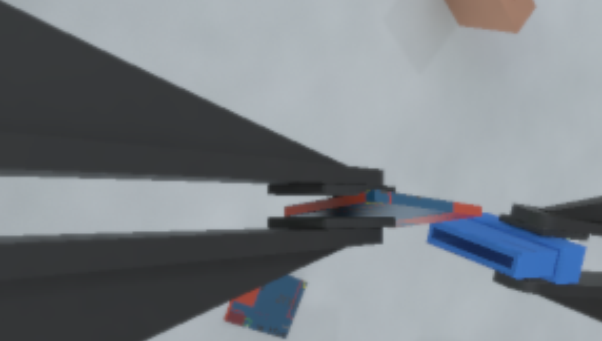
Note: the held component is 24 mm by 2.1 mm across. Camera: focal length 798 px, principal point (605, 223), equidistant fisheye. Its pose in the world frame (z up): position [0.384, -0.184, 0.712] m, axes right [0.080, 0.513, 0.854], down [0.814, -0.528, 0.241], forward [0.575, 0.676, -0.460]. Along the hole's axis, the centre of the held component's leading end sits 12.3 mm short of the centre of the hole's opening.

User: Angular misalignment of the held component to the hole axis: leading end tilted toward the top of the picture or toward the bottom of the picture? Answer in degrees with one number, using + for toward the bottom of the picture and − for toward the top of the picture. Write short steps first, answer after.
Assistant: Leading end at (435, 217)
30 mm back along its center line: (334, 204)
If it were straight, that would be at (325, 214)
The difference has a component of 9.1 px toward the top of the picture
At about 5.51 px/mm, that's 9.1 / 5.51 = 1.7 mm
Its tail end leans asin(1.7 / 30) = 3° that way, so its leading end points toward the bottom of the picture
So: 3

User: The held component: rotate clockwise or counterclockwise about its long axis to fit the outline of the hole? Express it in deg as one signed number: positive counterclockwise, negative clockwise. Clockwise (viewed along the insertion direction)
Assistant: -22

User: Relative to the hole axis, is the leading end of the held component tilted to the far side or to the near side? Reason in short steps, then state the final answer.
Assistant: If it were straight, the held component would be seen about 43° from end-on
It's seen about 38° from end-on
Its tail end leans 43 - 38 = 5° to the near side, so its leading end points to the far side
So: Far side

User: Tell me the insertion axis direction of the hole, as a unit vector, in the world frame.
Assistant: [0.55, 0.84, 0.05]

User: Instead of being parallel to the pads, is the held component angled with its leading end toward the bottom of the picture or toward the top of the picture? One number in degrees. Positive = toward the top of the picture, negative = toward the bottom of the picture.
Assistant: -5

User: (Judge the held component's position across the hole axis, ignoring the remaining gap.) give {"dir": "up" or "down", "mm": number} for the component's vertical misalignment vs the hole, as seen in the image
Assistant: {"dir": "up", "mm": 6.3}

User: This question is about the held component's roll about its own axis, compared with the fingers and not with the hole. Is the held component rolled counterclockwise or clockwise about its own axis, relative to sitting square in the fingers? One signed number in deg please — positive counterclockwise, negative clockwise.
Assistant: 7

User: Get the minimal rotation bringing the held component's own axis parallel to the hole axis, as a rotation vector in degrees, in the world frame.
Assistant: [3, -2, 4]
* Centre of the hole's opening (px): (470, 247)
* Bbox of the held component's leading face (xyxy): [393, 206, 482, 228]
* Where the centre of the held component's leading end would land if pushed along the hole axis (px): (473, 218)
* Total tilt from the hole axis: 6°
